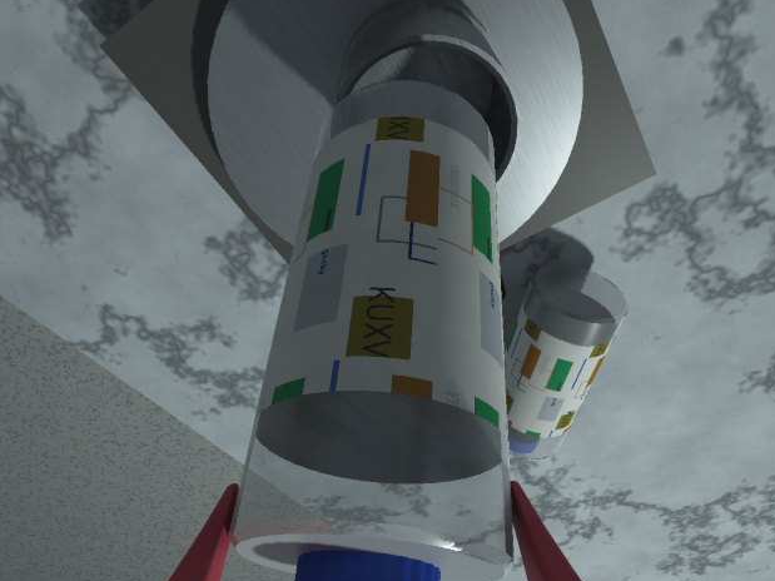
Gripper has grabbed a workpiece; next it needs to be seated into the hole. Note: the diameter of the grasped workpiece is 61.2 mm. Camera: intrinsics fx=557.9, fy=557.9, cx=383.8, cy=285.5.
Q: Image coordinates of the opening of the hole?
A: (425, 137)
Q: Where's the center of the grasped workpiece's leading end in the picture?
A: (405, 153)
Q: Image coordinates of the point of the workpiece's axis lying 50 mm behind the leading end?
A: (395, 264)
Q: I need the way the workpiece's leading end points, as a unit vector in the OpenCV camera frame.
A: [0.08, -0.81, 0.58]
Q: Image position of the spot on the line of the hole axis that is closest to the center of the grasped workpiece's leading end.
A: (428, 157)
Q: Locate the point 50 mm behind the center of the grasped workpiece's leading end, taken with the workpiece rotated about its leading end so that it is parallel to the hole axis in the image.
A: (407, 222)
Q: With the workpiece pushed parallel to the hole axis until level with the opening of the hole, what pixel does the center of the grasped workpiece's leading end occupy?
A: (404, 132)
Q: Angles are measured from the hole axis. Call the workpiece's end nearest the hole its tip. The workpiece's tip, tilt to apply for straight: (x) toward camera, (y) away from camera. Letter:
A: y
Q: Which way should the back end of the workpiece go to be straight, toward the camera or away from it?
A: Toward the camera, by 18°.
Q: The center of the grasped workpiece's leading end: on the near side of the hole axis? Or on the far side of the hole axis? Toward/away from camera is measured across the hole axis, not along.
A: near side
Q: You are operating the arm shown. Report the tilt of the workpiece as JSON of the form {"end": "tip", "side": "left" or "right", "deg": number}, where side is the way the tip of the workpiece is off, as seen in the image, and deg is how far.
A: {"end": "tip", "side": "right", "deg": 6}
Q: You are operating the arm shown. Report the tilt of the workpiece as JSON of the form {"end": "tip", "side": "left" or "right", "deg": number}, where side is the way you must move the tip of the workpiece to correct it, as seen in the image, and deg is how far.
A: {"end": "tip", "side": "left", "deg": 6}
